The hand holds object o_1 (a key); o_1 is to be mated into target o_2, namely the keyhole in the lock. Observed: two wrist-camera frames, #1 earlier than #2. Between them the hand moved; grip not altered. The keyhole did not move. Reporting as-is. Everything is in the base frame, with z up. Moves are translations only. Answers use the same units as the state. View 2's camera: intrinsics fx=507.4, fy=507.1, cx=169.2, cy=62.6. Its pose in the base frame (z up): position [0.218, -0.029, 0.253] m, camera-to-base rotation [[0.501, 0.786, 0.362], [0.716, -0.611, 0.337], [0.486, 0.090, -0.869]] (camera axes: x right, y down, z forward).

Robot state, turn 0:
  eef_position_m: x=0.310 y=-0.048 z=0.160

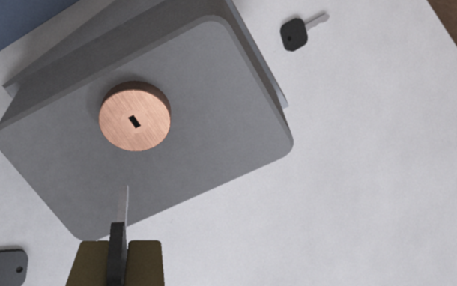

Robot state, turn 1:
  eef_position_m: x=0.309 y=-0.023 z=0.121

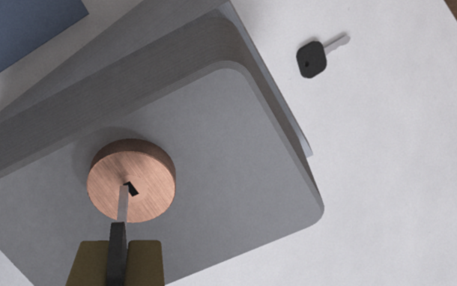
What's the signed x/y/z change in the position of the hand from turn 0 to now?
x=-0.001 y=0.025 z=-0.039
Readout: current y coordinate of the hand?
-0.023
